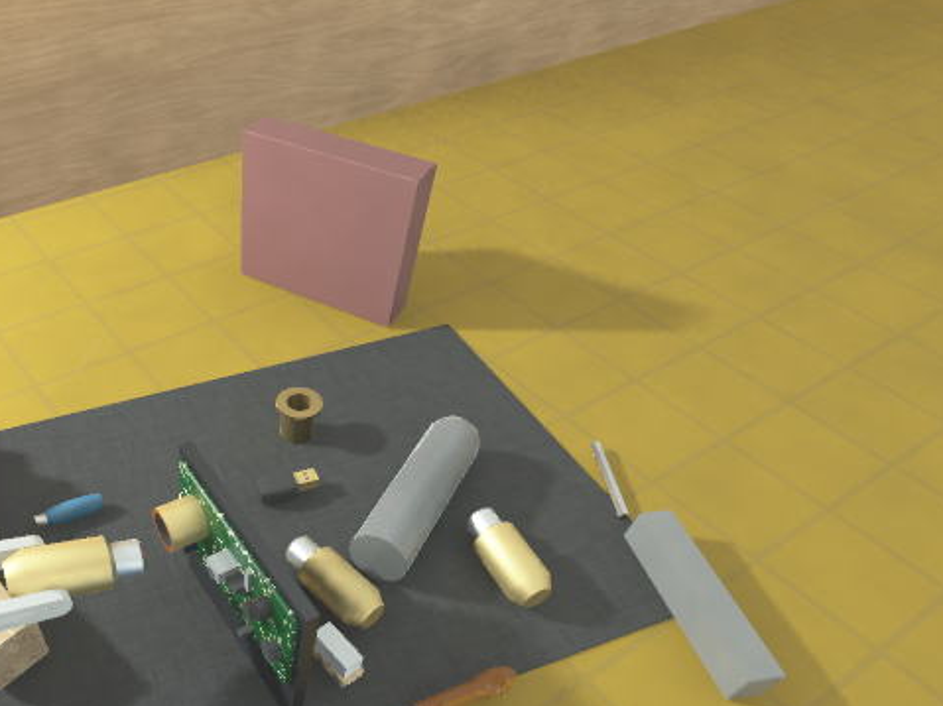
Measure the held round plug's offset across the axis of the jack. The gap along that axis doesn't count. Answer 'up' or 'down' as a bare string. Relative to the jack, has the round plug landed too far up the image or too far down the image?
down

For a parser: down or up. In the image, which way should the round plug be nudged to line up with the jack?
up

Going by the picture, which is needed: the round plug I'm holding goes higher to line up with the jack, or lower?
higher

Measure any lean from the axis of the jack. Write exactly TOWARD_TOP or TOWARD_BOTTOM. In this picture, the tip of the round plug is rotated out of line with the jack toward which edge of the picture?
TOWARD_BOTTOM

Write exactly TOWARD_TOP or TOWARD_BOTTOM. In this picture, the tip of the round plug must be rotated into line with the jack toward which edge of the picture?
TOWARD_TOP

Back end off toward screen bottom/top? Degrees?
Toward screen top, 13°
